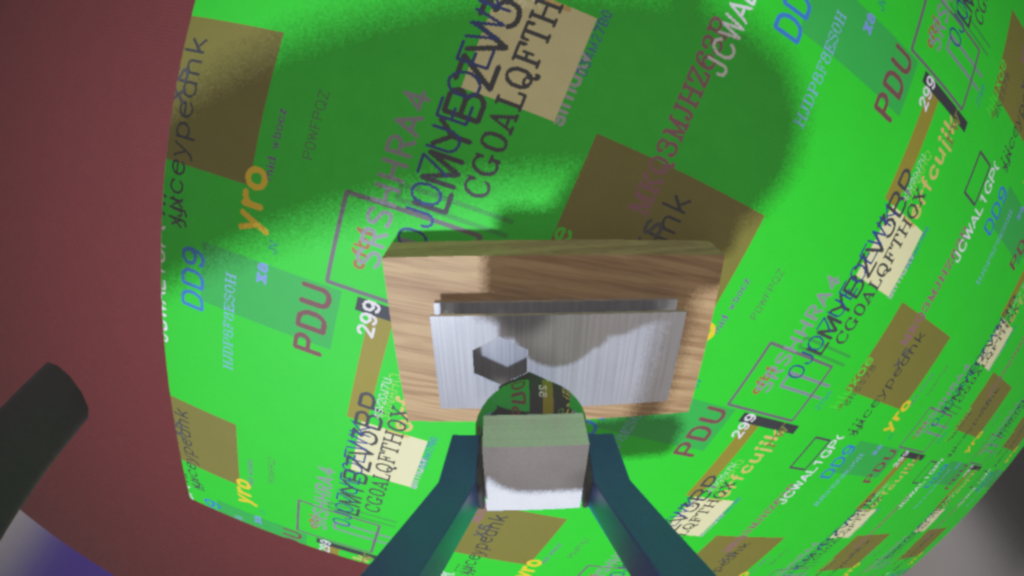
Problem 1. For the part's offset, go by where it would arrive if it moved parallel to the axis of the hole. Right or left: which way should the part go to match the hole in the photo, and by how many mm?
Left, 10 mm
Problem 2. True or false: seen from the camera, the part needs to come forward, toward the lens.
False
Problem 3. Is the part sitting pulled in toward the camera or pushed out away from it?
Pulled in toward the camera, 5 mm.
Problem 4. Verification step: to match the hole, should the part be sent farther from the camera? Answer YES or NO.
YES
